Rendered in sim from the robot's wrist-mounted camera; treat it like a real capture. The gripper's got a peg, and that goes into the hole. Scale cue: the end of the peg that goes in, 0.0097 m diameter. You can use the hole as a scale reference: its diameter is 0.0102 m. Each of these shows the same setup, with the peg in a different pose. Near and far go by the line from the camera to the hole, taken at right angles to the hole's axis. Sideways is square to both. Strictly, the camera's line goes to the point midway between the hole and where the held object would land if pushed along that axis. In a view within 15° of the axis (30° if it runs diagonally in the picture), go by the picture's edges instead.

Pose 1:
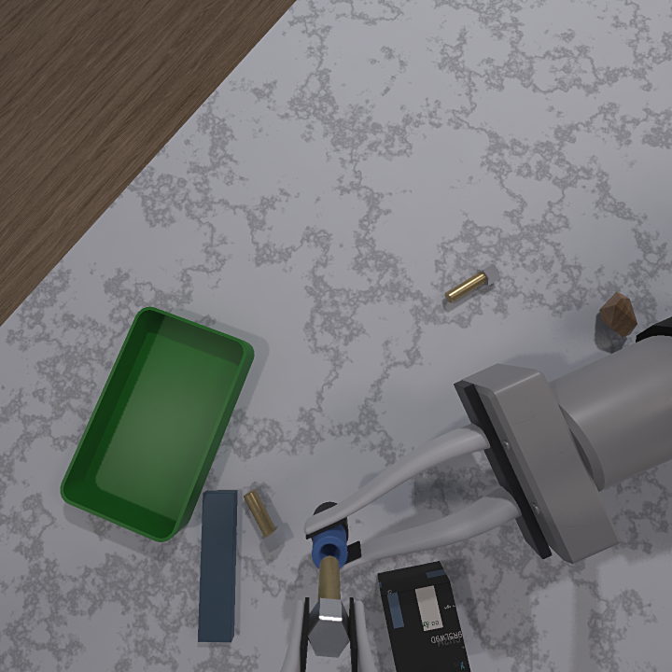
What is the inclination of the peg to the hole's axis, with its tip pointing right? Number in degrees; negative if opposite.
0
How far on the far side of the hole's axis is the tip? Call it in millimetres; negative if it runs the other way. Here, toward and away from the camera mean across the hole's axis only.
0.0
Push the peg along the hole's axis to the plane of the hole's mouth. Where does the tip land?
[329, 554]

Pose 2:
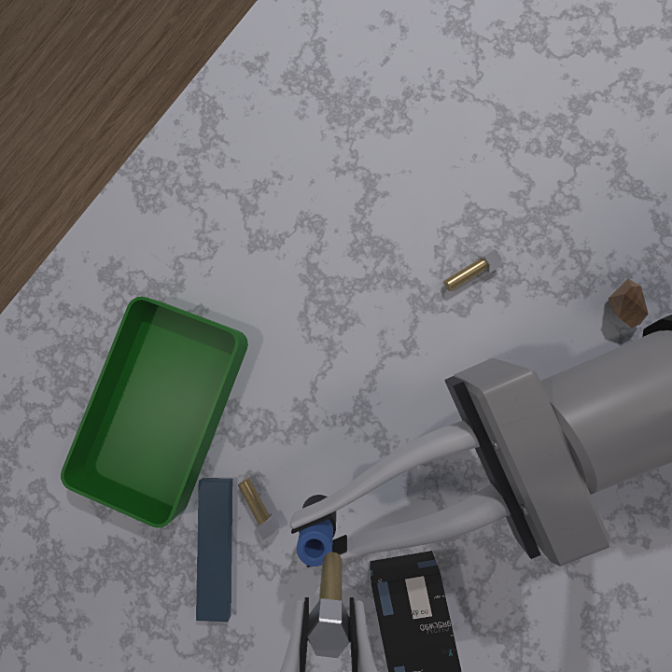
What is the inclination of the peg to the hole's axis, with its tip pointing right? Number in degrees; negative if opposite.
0
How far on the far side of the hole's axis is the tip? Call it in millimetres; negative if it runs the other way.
-1.2
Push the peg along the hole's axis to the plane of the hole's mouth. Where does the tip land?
[332, 549]

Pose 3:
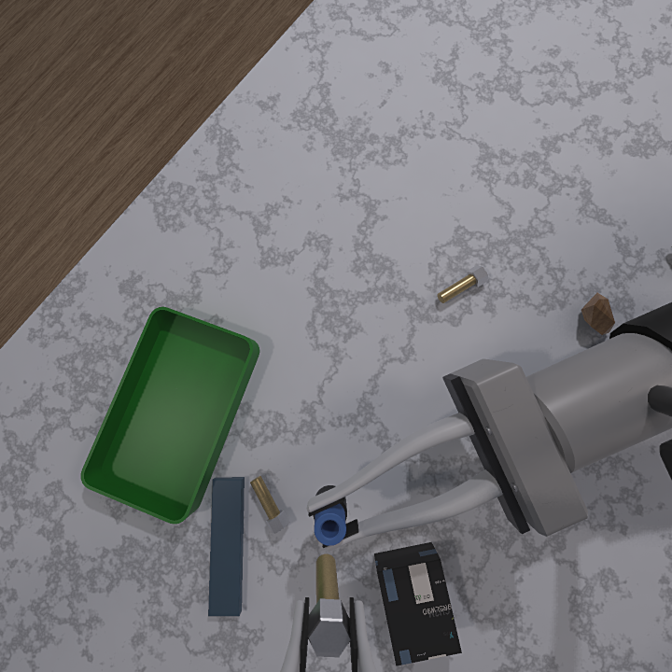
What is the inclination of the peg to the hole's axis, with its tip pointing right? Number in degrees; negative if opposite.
-3
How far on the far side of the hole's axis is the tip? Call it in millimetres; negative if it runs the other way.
0.7
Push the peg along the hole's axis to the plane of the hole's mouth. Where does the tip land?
[326, 531]

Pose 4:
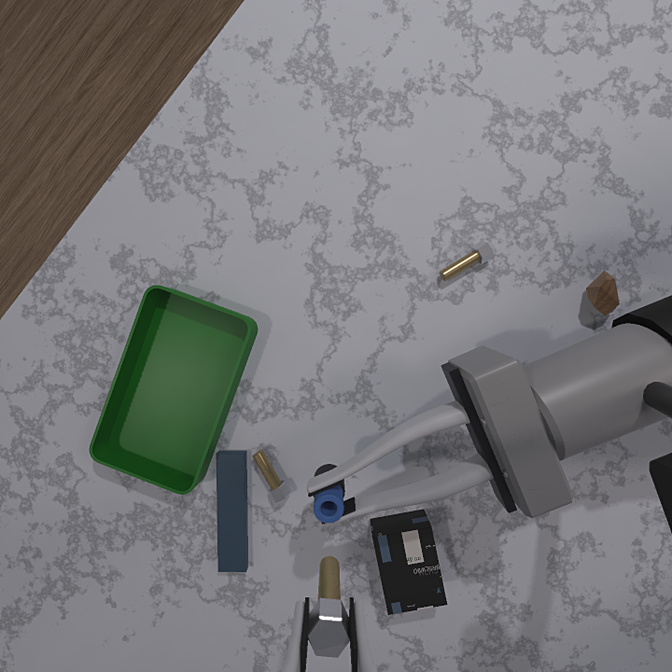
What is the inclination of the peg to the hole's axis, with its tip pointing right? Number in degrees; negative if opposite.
0
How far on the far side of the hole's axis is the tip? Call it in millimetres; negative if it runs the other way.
1.6
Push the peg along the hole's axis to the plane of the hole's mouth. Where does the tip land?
[329, 512]

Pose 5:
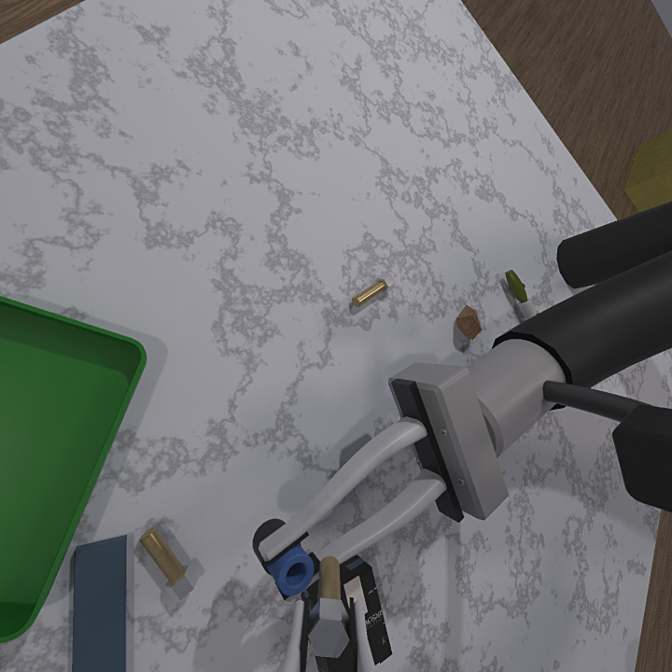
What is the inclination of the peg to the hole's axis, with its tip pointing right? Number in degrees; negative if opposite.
24
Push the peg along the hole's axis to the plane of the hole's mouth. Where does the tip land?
[327, 562]

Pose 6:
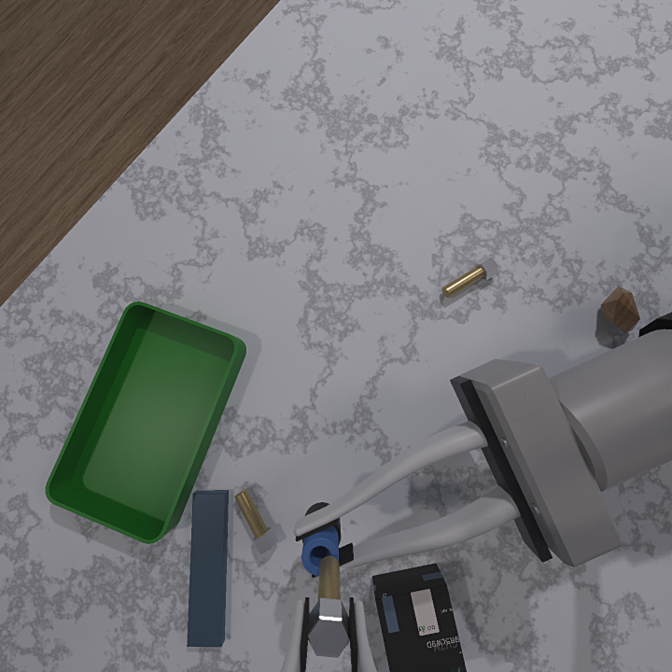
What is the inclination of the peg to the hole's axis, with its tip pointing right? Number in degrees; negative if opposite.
0
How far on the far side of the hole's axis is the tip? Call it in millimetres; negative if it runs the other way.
2.9
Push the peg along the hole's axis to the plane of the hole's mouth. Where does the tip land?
[329, 563]
